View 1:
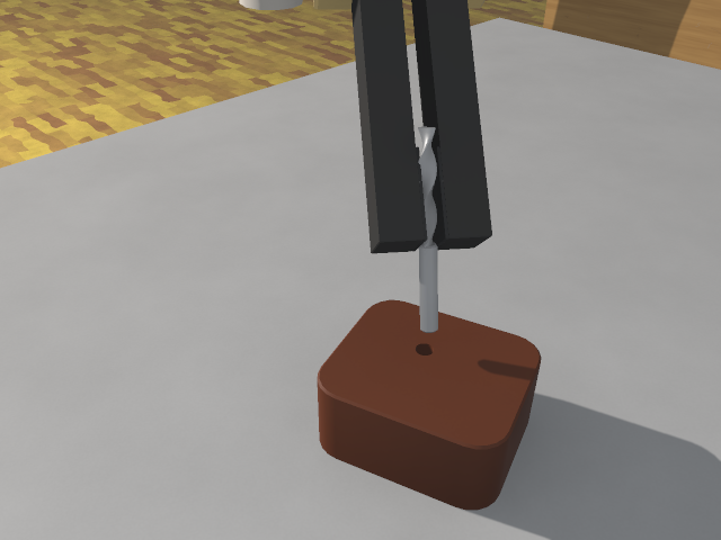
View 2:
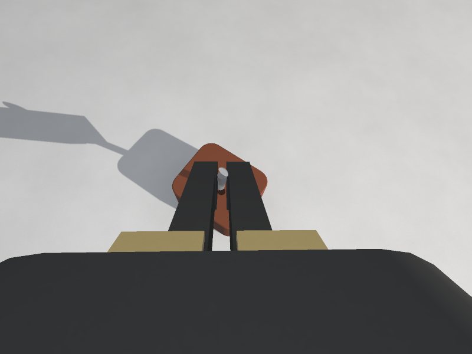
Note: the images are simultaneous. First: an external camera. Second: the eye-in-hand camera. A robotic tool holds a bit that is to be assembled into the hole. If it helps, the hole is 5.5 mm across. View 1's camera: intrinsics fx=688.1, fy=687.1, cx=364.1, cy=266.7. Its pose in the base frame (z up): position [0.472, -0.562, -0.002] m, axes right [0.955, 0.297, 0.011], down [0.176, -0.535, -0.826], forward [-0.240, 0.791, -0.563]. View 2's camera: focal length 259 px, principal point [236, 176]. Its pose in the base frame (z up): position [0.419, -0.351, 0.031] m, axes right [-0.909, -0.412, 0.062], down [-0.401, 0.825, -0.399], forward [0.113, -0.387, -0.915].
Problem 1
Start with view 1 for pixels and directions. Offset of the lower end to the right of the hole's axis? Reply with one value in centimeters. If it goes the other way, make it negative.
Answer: 0.09
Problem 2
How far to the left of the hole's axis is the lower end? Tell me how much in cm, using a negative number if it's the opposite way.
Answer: -0.09
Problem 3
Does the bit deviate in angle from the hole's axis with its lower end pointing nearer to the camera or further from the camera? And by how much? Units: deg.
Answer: Nearer, 14°
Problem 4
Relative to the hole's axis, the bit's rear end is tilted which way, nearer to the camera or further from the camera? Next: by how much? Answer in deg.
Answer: Further, 14°
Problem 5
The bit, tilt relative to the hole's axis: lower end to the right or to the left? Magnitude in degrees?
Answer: Right, 5°
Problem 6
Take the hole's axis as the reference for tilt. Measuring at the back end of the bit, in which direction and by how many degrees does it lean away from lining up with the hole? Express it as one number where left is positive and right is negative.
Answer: +5°
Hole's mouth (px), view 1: [424, 349]
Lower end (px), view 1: [429, 329]
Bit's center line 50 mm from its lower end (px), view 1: [427, 159]
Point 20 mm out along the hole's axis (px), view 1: [428, 295]
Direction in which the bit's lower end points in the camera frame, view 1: [0.04, 0.94, 0.33]
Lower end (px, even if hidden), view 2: [220, 186]
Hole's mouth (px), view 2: [221, 191]
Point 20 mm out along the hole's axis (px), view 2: [221, 180]
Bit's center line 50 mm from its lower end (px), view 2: [222, 174]
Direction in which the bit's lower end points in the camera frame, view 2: [-0.08, 0.14, 0.99]
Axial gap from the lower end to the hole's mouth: 0.80 cm
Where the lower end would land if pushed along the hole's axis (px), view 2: [220, 190]
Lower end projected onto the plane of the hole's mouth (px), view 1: [427, 350]
